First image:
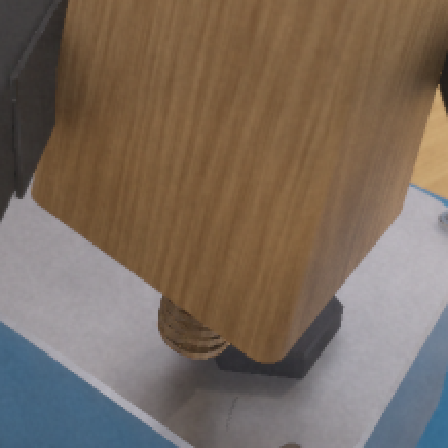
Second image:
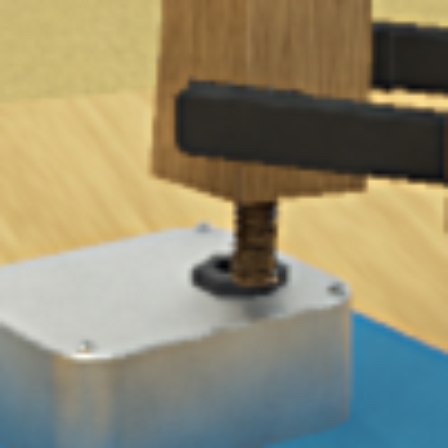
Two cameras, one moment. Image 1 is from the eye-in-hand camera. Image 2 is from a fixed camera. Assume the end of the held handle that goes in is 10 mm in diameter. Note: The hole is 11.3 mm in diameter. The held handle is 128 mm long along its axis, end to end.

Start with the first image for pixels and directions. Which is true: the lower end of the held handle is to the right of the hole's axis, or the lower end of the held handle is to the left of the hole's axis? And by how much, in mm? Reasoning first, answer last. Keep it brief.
Tip at (194, 327), hole at (266, 295)
Gap along the axis ≈ 0.7 mm
Pushed straight in, it lands at (194, 332)
Its miss has a component of 68.2 px to the left
Scale that way ≈ 7.66 px/mm
Offset = 68.2 / 7.66 = 8.9 mm
Answer: 8.9 mm left

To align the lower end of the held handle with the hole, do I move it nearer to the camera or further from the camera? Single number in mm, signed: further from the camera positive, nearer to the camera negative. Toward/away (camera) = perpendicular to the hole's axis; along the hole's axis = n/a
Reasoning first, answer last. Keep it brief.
The first image: tip at (194, 327), hole at (266, 295)
The second image: tip at (253, 280), hole at (240, 265)
Let g be the gap along the axis, d the offset away from the first image's camera, and s the offset to the right in the first image
s ≈ -8.9 mm
In the first image it looks -5.0 mm out along the axis: 0.72 g + 0.69 d + 0.03 s = -5.0
In the second image it looks 2.6 mm across the axis (right is positive): -0.89 d + 0.45 s = 2.6
Solving: g = 0.5 mm, d = -7.4 mm
Answer: 7.4

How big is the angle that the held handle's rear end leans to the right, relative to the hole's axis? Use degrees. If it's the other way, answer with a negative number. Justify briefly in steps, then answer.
Tip at (194, 327)
30 mm back along its center line: (242, 131)
If it were straight, that would be at (212, 126)
The difference has a component of 30.4 px to the right
At about 8.69 px/mm, that's 30.4 / 8.69 = 3.5 mm
Its rear end leans asin(3.5 / 30) = 7° that way, so its tip points to the left
Answer: 7
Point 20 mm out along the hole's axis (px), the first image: (282, 172)
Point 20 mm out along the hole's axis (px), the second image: (239, 174)
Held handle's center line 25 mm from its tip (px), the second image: (258, 160)
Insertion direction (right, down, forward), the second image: [0.03, 0.92, 0.39]
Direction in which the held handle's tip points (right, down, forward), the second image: [-0.03, 0.96, 0.30]
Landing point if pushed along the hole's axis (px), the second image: (253, 283)

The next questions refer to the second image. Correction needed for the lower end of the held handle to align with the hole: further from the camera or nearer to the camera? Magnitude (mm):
11.3 mm further

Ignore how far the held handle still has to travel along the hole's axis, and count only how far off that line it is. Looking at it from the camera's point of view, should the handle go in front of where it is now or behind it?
behind
